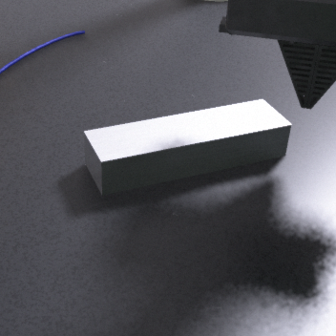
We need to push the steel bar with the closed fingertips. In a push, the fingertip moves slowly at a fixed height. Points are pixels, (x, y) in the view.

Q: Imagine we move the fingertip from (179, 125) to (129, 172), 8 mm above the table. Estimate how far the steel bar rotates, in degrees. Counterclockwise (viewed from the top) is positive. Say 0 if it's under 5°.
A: 20
